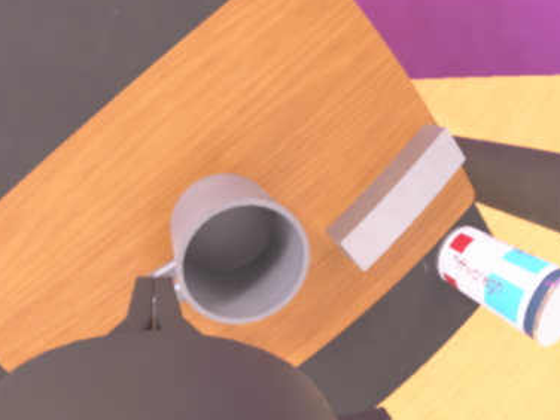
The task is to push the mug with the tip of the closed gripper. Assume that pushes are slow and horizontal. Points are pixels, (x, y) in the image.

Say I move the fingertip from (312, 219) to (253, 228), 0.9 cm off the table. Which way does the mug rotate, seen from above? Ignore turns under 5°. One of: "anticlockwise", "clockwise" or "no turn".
no turn
